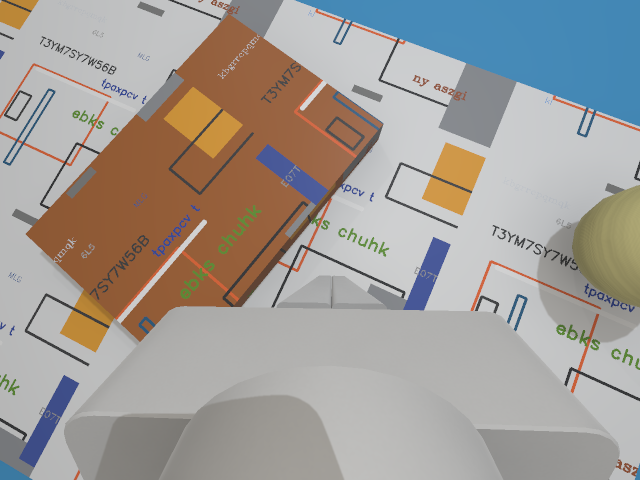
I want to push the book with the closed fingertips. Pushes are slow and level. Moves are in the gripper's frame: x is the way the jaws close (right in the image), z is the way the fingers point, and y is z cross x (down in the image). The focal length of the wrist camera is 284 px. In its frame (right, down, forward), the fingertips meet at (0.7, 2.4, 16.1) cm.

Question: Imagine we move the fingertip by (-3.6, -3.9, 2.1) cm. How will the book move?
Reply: It slides, and turns counterclockwise by about 5° (seen from above).

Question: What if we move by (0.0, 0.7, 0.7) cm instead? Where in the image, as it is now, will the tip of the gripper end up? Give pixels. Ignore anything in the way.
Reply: (331, 286)

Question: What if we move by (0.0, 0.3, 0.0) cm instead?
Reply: (331, 286)
